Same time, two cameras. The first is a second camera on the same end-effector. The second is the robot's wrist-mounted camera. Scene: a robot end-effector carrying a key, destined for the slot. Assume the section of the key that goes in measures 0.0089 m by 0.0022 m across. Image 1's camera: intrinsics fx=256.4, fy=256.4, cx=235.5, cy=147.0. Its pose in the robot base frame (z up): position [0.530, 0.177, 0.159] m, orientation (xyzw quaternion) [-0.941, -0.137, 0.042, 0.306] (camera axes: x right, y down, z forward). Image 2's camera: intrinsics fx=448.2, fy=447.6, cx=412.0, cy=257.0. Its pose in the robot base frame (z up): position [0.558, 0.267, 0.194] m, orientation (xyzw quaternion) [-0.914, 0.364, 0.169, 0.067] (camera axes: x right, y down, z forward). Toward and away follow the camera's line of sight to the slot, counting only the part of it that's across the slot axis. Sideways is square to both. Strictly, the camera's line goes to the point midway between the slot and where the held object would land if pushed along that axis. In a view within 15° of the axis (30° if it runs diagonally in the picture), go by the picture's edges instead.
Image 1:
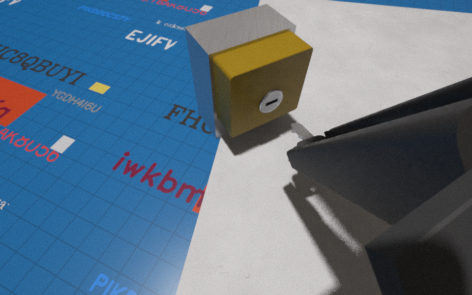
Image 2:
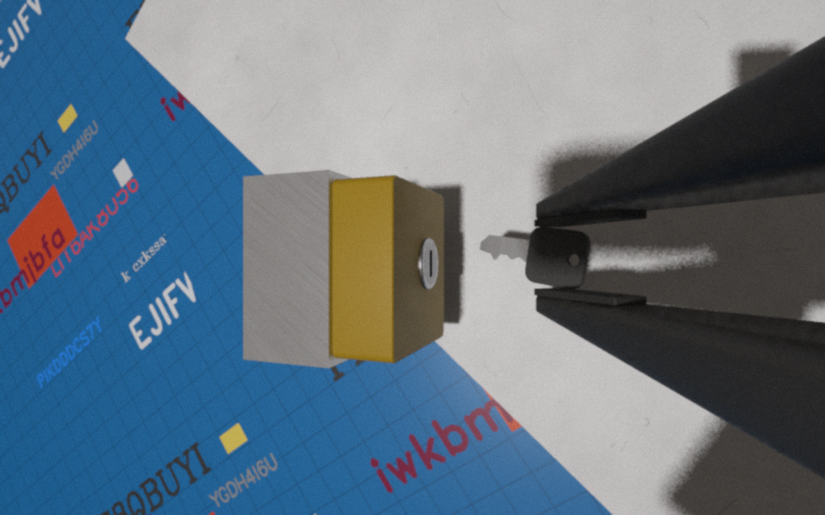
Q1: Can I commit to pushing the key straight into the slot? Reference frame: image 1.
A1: Not yet. Swing the key's rear end 17° to the far side, pivoting on its tip. Move the key 11.5 mm to the near side. Then push it straight in.
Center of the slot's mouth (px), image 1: (271, 102)
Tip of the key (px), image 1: (292, 124)
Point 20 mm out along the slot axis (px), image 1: (290, 122)
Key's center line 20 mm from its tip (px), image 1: (309, 141)
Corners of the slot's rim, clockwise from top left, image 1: (265, 103), (278, 98), (277, 101), (265, 106)
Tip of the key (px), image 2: (481, 246)
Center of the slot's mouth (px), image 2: (430, 263)
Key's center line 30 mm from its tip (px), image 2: (562, 258)
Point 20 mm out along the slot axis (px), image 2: (485, 263)
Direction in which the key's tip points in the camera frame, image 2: [-0.80, -0.15, 0.58]
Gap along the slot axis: 16.4 mm
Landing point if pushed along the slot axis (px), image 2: (438, 246)
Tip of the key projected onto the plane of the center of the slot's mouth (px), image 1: (277, 109)
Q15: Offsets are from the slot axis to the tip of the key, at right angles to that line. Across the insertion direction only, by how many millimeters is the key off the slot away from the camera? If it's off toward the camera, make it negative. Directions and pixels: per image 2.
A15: +9.5 mm
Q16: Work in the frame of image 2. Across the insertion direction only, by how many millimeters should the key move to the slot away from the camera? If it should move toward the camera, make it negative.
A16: -9.5 mm
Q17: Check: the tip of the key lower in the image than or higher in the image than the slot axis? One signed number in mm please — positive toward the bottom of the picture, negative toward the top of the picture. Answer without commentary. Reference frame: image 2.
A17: -6.4
